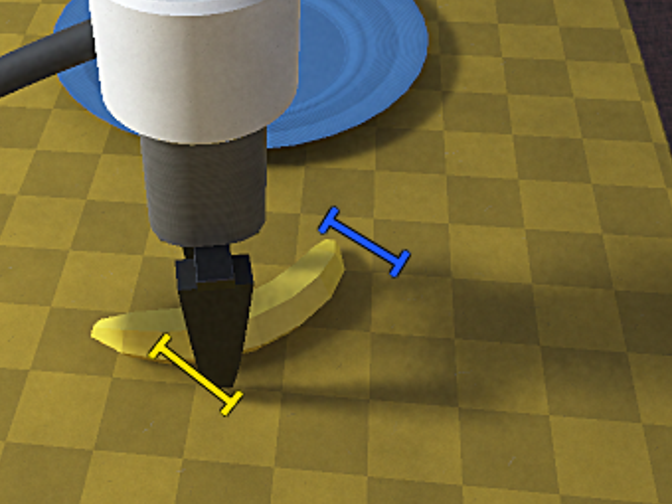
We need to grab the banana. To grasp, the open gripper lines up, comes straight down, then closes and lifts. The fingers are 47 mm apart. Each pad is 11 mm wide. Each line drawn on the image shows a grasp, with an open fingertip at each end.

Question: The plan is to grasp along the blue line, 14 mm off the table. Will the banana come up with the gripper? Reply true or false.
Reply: false
